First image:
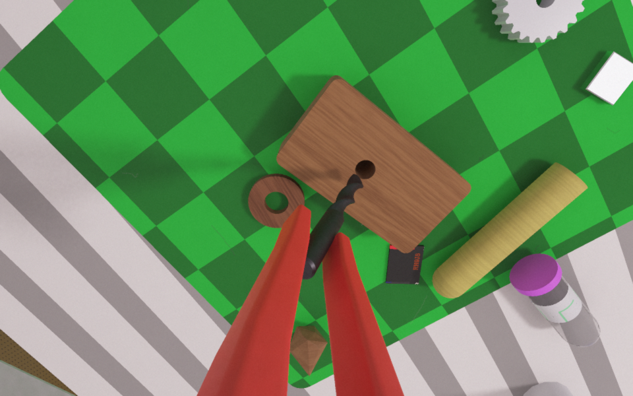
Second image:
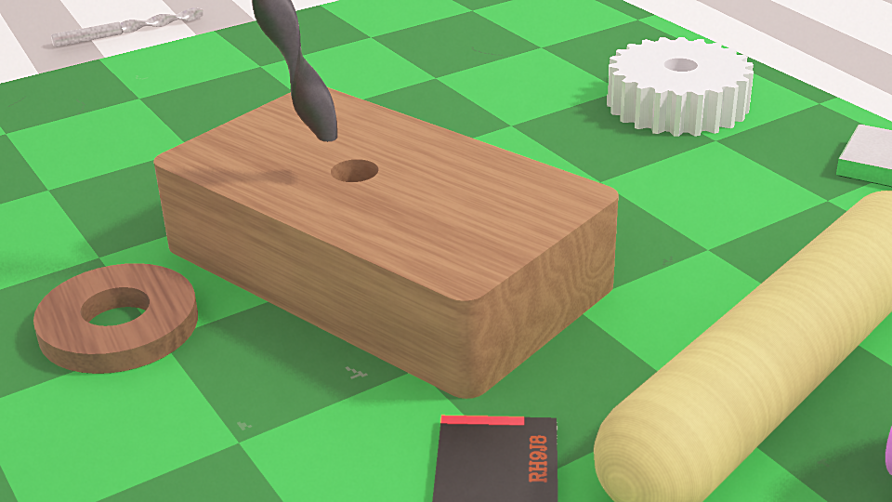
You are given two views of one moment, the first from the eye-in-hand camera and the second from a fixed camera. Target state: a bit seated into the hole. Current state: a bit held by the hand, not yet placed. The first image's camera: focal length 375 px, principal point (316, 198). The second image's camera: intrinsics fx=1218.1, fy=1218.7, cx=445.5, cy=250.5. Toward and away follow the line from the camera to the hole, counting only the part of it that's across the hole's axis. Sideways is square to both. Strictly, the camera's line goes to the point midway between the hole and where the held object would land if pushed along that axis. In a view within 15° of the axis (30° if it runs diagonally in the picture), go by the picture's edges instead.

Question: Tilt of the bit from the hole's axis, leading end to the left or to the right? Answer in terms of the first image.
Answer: Right

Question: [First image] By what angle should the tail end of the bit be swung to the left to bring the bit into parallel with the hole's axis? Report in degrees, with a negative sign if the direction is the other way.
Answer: -16

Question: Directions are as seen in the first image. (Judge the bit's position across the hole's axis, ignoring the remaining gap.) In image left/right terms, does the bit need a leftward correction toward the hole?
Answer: No

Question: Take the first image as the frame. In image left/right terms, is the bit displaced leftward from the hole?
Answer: Yes

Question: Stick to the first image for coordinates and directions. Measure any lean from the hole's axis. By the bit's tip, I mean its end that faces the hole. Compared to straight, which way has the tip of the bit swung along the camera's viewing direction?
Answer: Away from the camera

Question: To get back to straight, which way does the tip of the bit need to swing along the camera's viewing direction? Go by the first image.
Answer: Toward the camera

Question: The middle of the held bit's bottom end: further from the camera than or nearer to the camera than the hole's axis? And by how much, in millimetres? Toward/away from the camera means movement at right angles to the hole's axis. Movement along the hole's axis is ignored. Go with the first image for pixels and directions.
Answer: Further, 1 mm

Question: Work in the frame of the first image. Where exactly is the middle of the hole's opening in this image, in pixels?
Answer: (365, 169)

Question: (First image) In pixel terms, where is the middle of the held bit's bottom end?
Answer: (357, 180)

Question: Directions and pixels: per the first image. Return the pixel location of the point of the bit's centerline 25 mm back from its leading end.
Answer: (347, 196)

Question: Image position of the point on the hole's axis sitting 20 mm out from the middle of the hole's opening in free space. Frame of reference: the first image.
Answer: (369, 181)

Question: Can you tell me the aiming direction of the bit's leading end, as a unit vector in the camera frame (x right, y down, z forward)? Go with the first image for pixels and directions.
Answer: [0.29, -0.35, 0.89]

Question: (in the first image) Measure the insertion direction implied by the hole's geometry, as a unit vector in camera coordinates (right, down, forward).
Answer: [0.00, -0.38, 0.92]

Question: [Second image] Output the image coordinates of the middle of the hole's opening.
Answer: (354, 170)

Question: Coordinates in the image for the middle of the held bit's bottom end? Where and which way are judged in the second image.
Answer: (327, 136)

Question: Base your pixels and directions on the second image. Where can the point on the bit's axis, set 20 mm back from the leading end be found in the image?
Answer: (295, 60)

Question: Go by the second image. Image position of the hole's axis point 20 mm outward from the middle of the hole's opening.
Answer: (348, 95)

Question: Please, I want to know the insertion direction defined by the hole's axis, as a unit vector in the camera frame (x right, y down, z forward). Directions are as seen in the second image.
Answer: [0.03, 0.84, 0.53]

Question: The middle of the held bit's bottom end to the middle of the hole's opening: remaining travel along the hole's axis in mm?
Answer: 11 mm

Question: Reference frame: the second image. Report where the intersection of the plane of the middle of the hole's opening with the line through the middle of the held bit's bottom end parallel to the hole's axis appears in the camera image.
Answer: (330, 176)

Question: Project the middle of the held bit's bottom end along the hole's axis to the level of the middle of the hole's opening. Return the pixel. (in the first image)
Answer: (355, 174)

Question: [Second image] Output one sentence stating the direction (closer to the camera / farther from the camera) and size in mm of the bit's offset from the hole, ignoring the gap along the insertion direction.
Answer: The bit is 2 mm closer to the camera.
